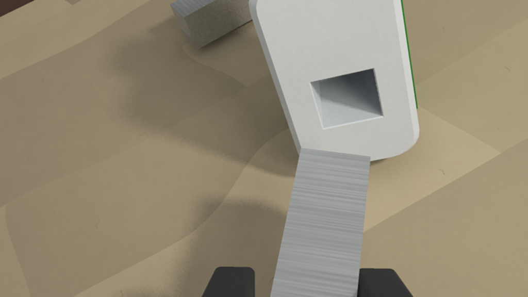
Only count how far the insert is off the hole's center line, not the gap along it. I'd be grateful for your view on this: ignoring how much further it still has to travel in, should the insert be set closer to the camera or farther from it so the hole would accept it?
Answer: closer

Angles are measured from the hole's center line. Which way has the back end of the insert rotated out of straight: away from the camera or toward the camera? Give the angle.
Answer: Away from the camera, 2°

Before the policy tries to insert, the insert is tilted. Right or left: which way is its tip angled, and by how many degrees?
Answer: Right, 11 degrees

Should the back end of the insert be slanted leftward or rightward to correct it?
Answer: It should be slanted rightward.

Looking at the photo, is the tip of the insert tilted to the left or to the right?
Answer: To the right.

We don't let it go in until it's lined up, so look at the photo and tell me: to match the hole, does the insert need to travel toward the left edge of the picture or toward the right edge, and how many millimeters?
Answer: Toward the right edge, 6.3 mm

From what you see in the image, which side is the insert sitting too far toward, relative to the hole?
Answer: The left

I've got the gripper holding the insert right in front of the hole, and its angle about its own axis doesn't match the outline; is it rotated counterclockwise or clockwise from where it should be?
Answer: It's rotated 15° clockwise from where it should be.

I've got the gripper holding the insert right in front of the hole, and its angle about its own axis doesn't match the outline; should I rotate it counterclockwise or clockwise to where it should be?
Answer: Rotate it 15° counterclockwise.

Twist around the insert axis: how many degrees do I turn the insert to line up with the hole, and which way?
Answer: 15°, counterclockwise
